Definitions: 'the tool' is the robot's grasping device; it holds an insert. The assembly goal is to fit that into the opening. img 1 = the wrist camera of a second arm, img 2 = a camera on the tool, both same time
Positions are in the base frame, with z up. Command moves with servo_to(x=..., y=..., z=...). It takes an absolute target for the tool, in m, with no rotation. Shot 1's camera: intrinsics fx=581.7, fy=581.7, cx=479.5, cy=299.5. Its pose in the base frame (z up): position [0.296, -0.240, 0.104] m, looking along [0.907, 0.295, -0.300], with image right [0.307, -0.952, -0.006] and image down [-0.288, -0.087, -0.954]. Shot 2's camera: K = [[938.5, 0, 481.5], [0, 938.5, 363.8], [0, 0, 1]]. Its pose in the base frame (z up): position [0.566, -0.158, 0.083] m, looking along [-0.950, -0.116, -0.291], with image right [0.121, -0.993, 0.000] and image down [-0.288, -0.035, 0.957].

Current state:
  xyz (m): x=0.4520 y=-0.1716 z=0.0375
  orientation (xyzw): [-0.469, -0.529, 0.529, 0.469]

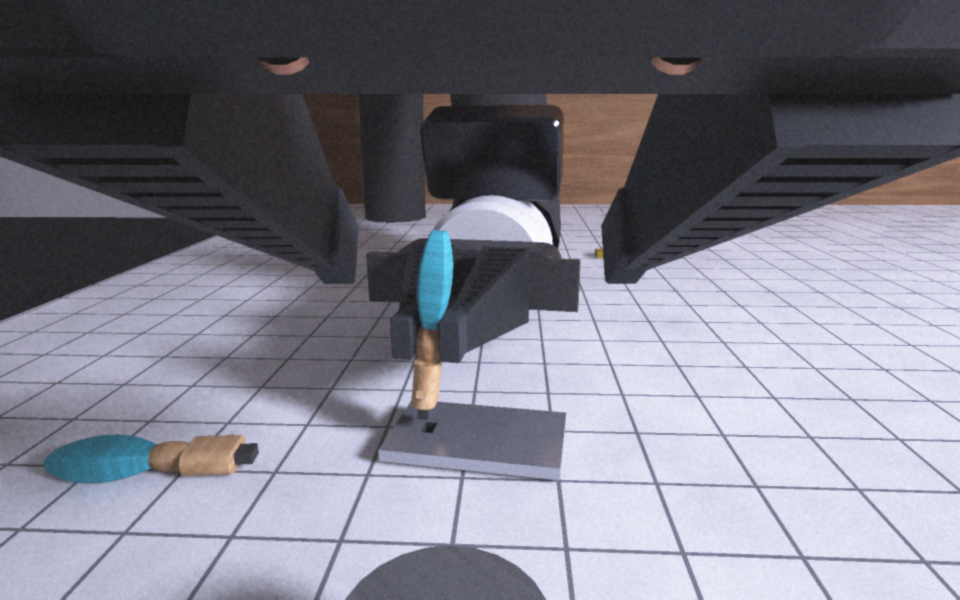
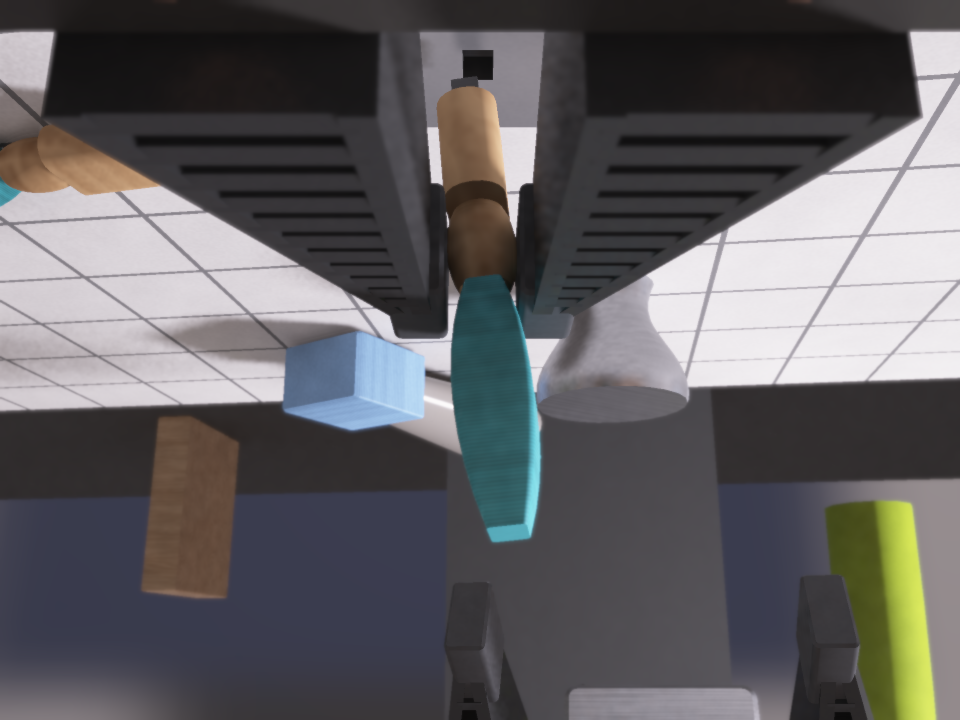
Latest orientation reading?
[-0.469, -0.529, 0.529, 0.469]
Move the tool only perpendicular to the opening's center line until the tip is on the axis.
servo_to(x=0.4523, y=-0.1731, z=0.0375)
